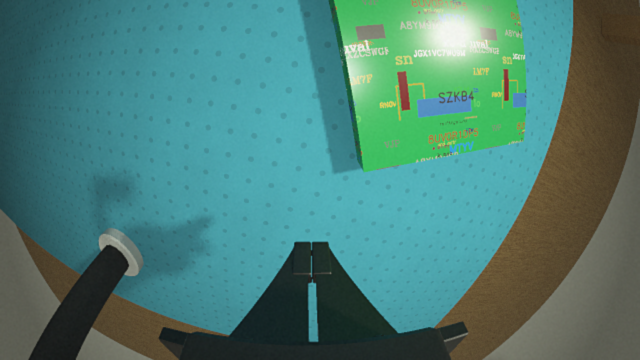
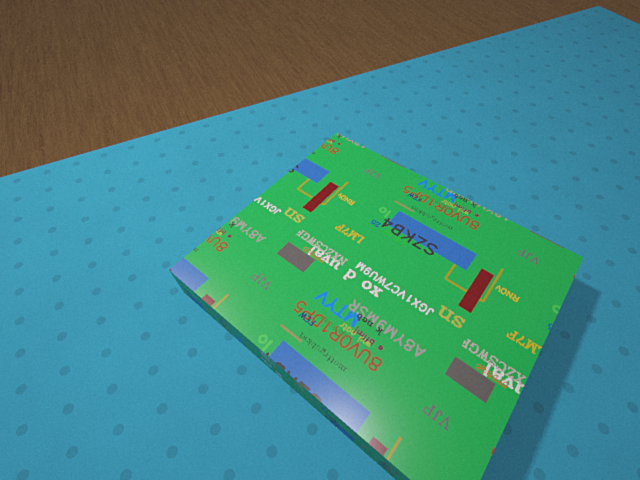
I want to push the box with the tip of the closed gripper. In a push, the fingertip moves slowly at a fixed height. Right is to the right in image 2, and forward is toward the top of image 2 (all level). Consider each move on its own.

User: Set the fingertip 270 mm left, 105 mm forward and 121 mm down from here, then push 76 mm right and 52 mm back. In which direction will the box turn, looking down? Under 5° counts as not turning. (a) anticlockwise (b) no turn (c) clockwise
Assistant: b

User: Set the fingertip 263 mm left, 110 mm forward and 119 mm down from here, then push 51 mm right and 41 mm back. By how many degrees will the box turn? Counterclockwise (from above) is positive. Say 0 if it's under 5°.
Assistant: 0

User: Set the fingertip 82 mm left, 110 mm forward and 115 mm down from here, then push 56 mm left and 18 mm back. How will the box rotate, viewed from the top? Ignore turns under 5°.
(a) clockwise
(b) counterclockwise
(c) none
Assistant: b
